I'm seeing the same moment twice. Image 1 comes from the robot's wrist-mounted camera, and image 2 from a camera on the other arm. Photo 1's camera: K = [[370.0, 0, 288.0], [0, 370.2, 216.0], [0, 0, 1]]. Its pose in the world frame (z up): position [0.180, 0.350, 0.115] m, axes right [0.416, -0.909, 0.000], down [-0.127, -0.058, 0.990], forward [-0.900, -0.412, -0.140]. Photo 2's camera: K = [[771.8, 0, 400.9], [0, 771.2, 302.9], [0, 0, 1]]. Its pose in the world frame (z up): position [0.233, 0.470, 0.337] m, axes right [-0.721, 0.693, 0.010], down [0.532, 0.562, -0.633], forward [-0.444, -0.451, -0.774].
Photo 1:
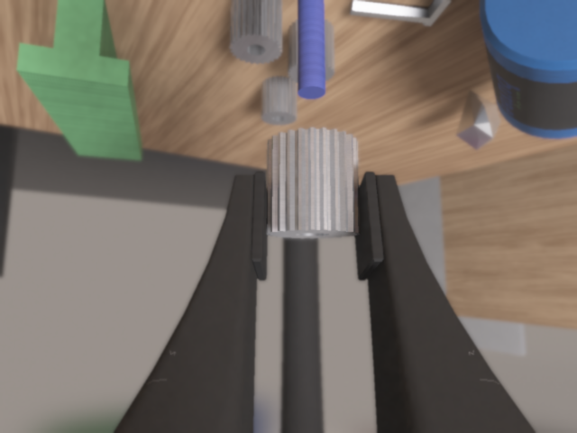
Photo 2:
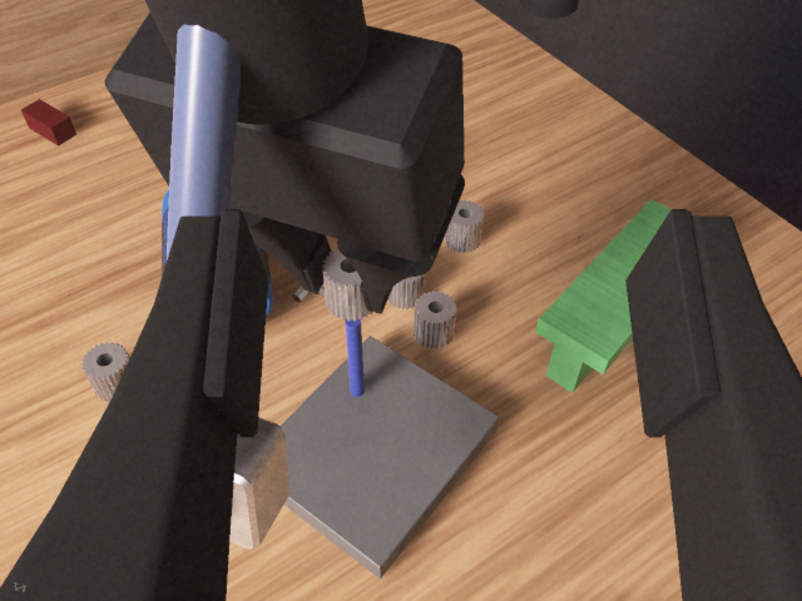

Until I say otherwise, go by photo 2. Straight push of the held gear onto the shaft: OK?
Yes. It's lined up and straight, so slide it straight on.
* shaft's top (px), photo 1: (311, 93)
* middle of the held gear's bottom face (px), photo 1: (311, 144)
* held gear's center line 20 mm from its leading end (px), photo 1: (312, 224)
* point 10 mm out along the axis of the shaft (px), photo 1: (311, 131)
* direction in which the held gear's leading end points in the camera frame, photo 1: [0.00, -0.99, 0.14]
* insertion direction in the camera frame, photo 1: [0.00, -0.99, 0.14]
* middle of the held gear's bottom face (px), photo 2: (352, 300)
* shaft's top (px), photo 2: (352, 320)
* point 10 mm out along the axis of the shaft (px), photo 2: (352, 306)
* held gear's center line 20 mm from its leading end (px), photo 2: (350, 269)
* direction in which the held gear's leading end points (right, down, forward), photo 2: [-0.01, 0.63, 0.78]
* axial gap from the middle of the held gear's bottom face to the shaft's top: 13.3 mm
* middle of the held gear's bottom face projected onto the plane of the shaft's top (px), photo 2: (353, 320)
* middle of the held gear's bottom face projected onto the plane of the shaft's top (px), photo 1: (311, 93)
